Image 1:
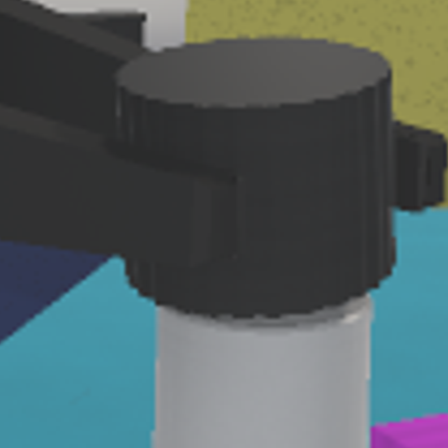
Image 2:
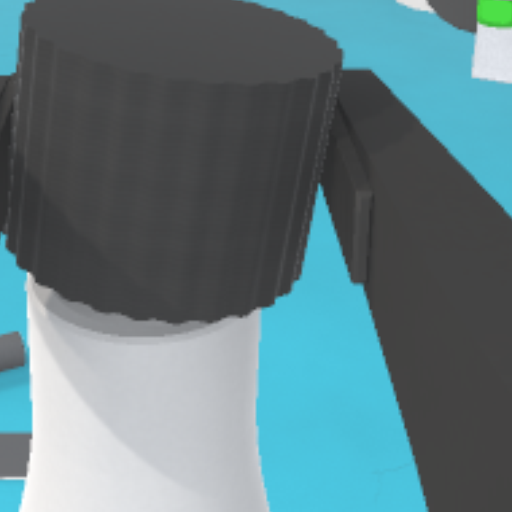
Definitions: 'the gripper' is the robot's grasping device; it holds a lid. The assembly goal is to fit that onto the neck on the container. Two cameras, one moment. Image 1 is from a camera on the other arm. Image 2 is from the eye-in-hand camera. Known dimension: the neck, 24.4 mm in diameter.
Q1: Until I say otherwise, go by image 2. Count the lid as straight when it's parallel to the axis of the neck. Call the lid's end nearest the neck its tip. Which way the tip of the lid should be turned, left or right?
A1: It should be turned to the right.

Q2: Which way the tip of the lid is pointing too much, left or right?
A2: It points too much to the left.

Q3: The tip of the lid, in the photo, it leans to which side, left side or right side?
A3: left

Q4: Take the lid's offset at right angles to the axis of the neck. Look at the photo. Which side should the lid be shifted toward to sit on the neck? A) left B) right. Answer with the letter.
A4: A
